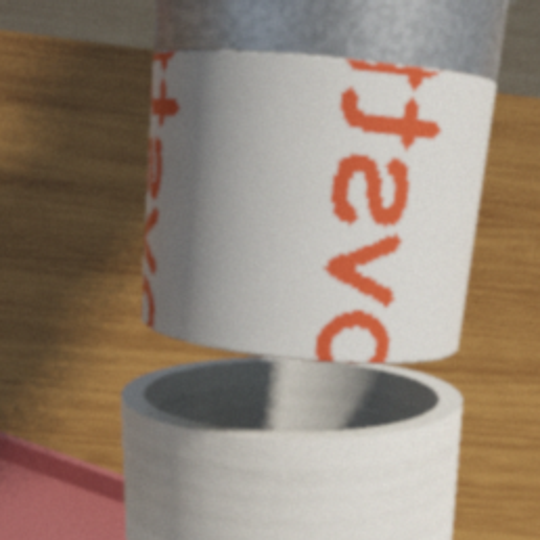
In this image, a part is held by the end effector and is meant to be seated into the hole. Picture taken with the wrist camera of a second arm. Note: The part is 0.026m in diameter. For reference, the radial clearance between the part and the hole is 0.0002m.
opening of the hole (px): (291, 391)
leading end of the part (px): (298, 334)
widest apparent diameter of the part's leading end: 317 px
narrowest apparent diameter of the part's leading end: 51 px
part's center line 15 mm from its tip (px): (317, 141)
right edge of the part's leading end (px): (455, 348)
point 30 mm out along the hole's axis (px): (299, 25)
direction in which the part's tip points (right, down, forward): [-0.09, 0.94, 0.33]
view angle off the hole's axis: 76 degrees
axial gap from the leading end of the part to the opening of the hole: 6 mm
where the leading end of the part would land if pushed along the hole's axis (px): (297, 409)
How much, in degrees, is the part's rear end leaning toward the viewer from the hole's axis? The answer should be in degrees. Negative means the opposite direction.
-2
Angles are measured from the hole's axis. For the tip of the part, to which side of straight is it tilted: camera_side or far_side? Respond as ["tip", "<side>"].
["tip", "camera_side"]
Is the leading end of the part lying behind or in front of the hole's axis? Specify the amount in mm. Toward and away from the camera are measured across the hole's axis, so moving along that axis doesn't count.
6 mm in front
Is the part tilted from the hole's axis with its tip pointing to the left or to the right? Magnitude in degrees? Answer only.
4 degrees left
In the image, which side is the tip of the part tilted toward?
Left
